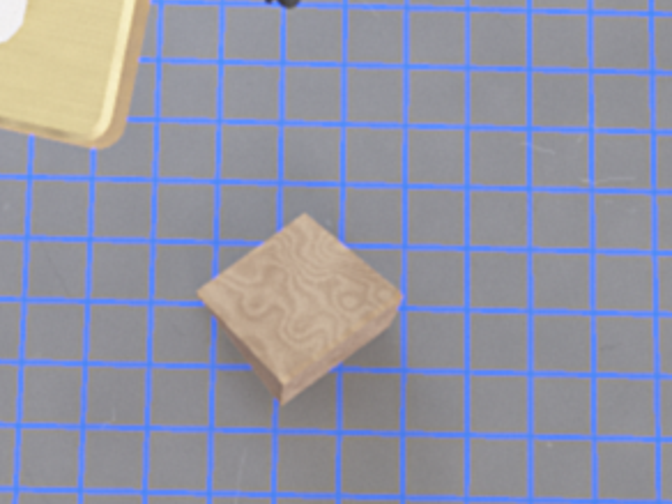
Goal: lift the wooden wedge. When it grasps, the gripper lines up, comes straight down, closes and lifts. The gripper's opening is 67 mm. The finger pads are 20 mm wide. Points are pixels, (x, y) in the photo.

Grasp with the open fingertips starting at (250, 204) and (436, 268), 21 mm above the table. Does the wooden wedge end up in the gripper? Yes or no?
No
